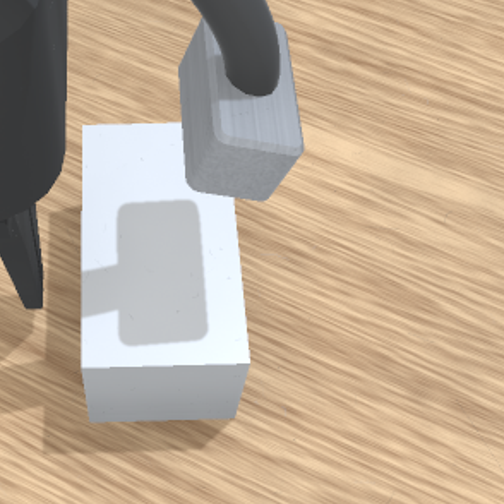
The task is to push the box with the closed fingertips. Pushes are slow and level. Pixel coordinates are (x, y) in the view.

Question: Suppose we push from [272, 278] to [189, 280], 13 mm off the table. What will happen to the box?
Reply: It slides along with almost no turn.
